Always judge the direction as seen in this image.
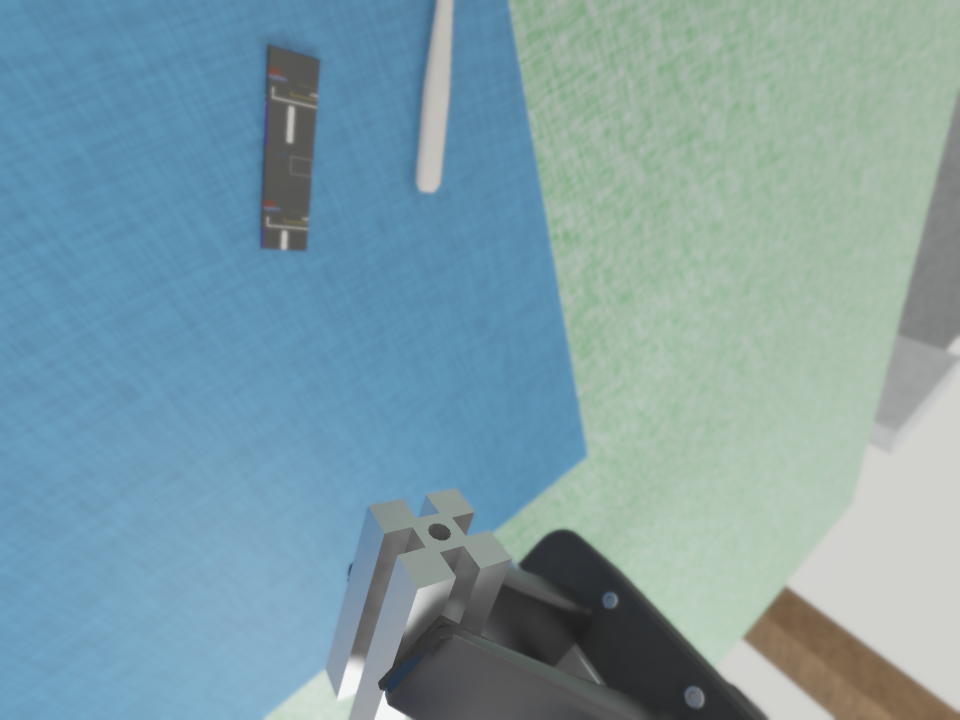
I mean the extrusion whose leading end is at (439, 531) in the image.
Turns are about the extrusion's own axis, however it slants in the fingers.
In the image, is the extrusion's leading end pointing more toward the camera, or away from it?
toward
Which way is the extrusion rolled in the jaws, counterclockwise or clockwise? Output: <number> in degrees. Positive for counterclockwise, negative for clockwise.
10
